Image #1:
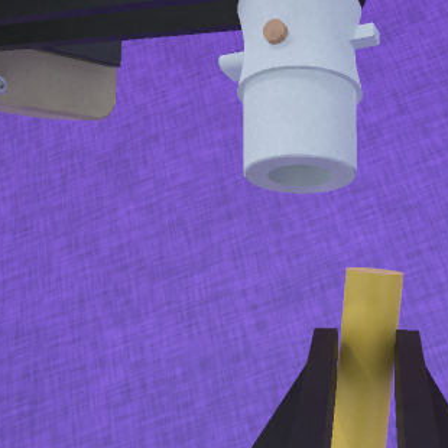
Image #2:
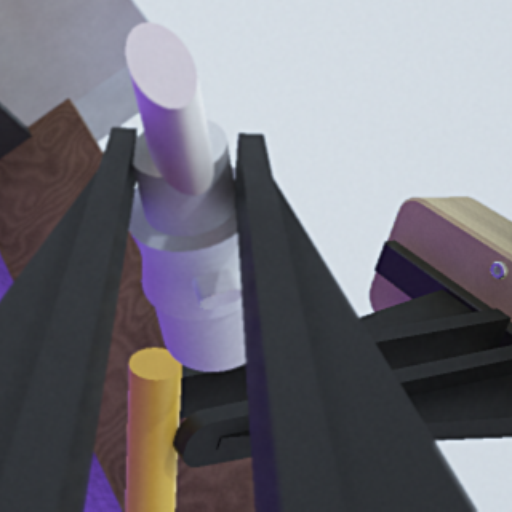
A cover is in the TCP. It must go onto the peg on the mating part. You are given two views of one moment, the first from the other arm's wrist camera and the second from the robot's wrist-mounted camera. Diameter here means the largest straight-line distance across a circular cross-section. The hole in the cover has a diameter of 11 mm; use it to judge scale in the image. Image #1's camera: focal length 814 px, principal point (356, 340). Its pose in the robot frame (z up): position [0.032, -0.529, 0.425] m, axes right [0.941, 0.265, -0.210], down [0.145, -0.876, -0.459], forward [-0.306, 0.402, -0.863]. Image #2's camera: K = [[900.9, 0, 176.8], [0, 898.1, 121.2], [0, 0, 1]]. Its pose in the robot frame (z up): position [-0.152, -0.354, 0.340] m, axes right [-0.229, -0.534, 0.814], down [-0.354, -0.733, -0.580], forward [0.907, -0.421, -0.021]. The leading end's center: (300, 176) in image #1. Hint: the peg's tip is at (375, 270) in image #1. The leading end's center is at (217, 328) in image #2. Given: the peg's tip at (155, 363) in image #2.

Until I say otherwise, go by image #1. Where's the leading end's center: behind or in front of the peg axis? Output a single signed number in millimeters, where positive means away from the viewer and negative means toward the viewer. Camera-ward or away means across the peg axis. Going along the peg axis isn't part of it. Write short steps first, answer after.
Image #1: leading end at (300, 176), peg at (375, 270)
Image #2: leading end at (217, 328), peg at (155, 363)
Let g be the gap along the axis, d the offset away from image #1's camera, and s the offset to the right in image #1
s ≈ -14.3 mm
In image #1 it looks 14.7 mm out along the axis: 1.0 g + 0.09 d = 14.7
In image #2 it looks 10.7 mm across the axis (right is positive): -0.84 d - 0.55 s = 10.7
Solving: g = 15.0 mm, d = -3.4 mm
Answer: -3.4
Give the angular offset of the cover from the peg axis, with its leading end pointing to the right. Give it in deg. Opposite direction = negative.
5
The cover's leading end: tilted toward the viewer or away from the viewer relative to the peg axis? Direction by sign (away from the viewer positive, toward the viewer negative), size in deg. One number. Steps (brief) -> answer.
If it were straight, the cover would be seen about 91° from end-on
It's seen about 109° from end-on
Its tail end leans 109 - 91 = 18° away from the viewer, so its leading end points toward the viewer
Answer: -18
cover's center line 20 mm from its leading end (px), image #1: (300, 64)
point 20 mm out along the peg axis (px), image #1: (386, 155)
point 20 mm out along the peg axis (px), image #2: (158, 273)
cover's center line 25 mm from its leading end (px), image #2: (195, 224)
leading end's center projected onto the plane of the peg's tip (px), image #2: (212, 398)
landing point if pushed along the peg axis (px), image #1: (293, 265)
